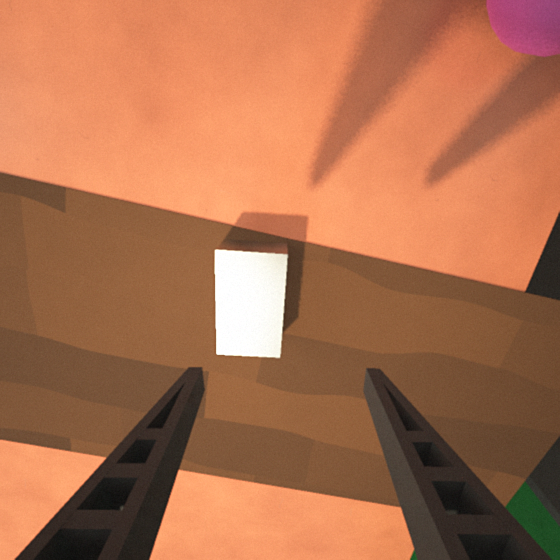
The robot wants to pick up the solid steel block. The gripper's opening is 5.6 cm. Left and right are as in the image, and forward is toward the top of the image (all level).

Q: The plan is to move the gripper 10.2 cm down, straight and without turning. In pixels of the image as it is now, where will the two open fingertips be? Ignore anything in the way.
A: (242, 276) and (326, 276)

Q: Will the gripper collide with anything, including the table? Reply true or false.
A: true
